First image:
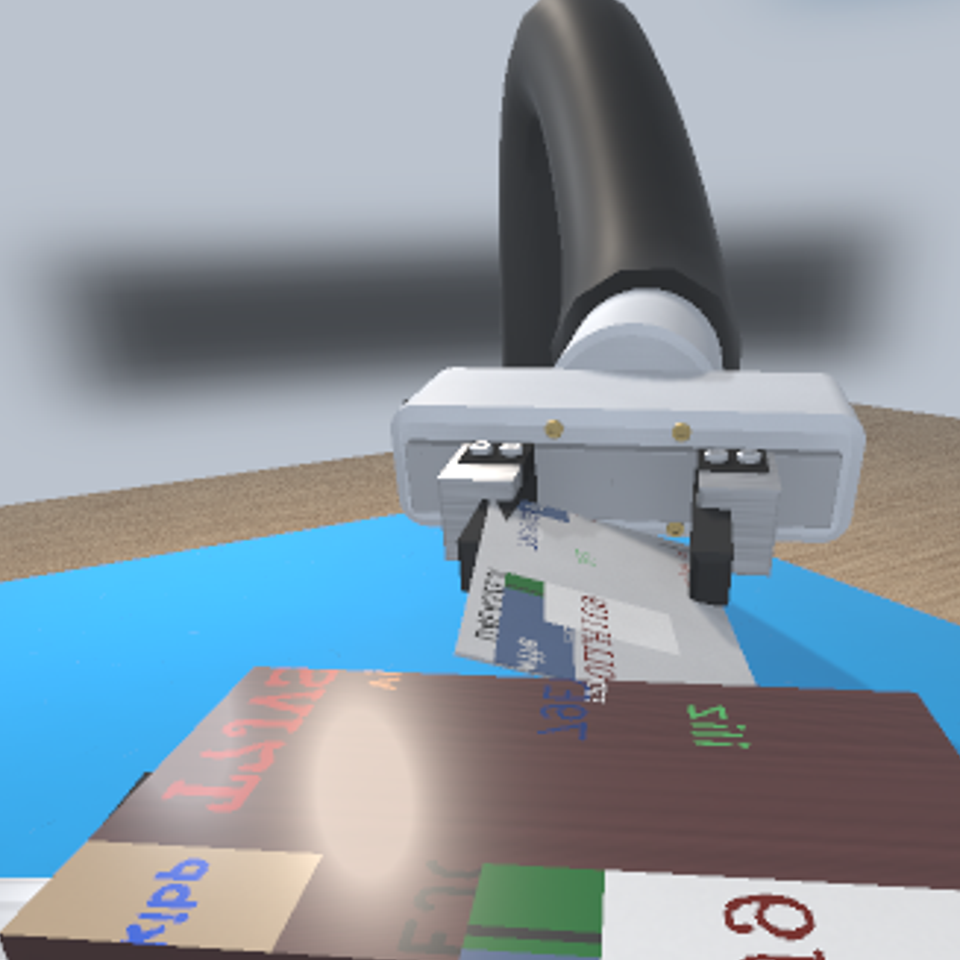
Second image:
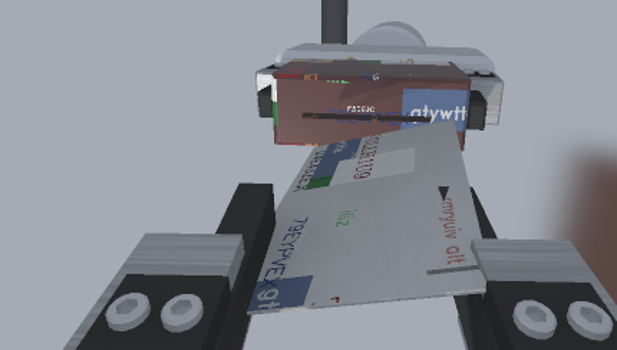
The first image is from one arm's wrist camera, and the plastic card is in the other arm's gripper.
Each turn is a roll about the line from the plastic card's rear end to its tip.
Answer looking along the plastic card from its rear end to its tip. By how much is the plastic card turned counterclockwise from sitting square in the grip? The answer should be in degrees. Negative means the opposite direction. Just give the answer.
16
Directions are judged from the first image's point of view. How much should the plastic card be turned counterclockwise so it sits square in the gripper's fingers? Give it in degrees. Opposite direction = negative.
16
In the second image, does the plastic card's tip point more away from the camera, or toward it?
away
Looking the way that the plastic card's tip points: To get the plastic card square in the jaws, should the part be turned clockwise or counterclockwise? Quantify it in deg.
clockwise, 16°
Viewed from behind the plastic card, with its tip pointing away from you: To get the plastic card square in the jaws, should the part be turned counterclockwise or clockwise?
clockwise
